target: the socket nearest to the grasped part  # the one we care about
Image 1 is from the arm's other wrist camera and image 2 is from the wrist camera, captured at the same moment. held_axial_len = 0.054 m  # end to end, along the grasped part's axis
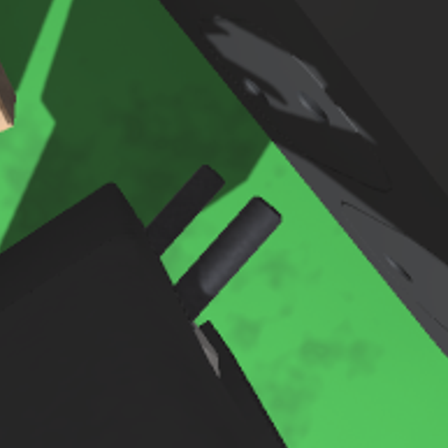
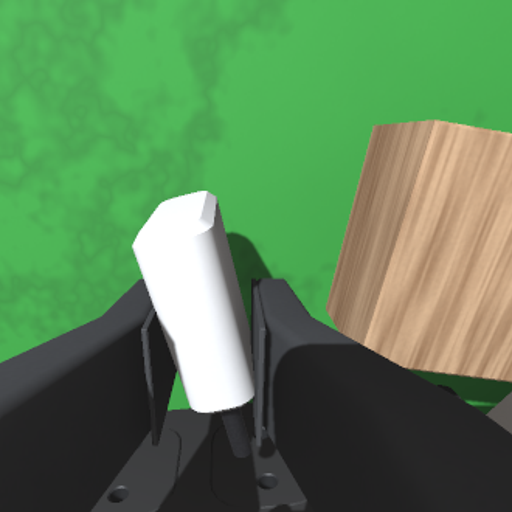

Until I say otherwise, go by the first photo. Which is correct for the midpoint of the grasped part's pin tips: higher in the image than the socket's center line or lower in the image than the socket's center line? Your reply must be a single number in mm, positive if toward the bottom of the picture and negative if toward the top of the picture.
5.7

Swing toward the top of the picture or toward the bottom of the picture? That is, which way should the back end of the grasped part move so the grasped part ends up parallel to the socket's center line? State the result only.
Up
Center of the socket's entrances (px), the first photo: [281, 98]
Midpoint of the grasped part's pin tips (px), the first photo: [239, 187]
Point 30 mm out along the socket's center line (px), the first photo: [116, 233]
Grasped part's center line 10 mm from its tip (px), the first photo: [191, 241]
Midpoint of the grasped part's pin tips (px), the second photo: [241, 425]
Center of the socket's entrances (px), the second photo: [264, 455]
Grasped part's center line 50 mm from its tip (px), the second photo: [183, 230]
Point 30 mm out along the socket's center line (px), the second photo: [255, 357]
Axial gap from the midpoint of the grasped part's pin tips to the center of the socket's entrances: 12.6 mm
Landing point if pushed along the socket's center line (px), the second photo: [246, 464]
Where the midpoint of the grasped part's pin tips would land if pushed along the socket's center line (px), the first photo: [312, 128]

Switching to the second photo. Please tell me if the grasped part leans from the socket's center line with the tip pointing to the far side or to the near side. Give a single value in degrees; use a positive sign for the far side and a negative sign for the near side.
3
